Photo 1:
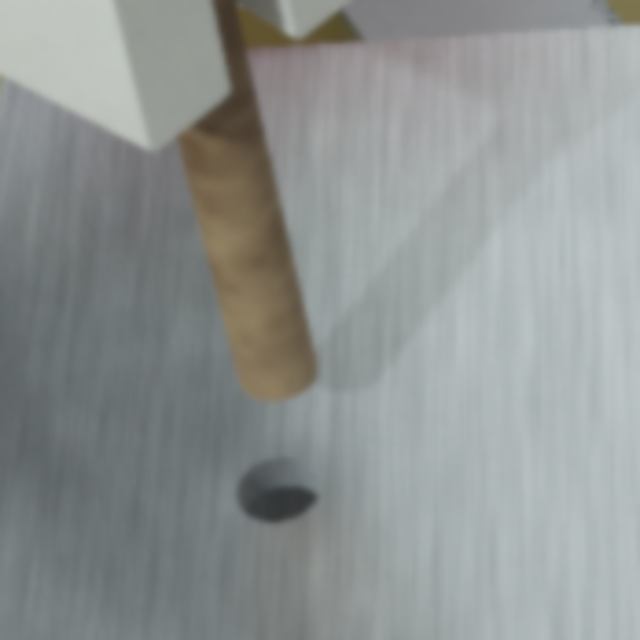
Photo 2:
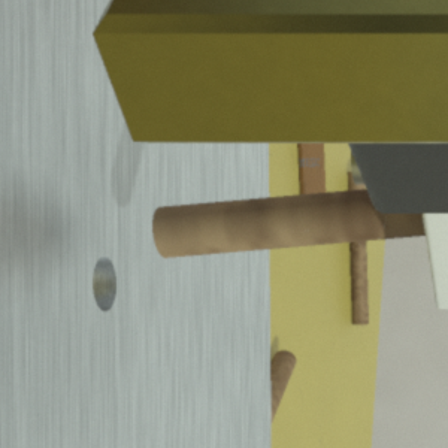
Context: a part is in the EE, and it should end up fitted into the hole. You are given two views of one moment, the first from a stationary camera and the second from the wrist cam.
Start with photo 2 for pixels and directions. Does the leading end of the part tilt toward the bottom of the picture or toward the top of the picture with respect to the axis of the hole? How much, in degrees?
4° down

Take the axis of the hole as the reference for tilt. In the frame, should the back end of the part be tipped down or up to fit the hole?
down
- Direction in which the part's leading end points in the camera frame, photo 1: [0.06, 0.67, 0.74]
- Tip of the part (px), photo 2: (163, 232)
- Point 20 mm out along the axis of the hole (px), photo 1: (237, 324)
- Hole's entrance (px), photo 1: (278, 489)

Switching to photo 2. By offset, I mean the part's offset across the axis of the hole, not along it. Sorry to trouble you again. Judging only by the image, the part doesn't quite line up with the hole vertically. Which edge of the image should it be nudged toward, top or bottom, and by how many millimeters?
Bottom, 6 mm

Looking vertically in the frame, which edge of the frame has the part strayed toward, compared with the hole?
The top edge
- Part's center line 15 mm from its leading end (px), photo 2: (280, 222)
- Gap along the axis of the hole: 7 mm
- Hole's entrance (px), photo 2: (105, 283)
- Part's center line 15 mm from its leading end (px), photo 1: (245, 235)
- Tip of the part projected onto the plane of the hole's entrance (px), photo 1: (292, 429)
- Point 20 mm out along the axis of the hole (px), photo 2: (263, 282)
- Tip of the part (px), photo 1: (278, 373)
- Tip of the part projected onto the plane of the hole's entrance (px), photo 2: (107, 233)

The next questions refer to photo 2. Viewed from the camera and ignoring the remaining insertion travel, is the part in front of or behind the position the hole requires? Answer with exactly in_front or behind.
behind

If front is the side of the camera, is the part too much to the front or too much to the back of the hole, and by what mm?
Too much to the back, 1 mm.

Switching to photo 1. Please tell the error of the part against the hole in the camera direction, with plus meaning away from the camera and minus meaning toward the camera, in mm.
+6 mm
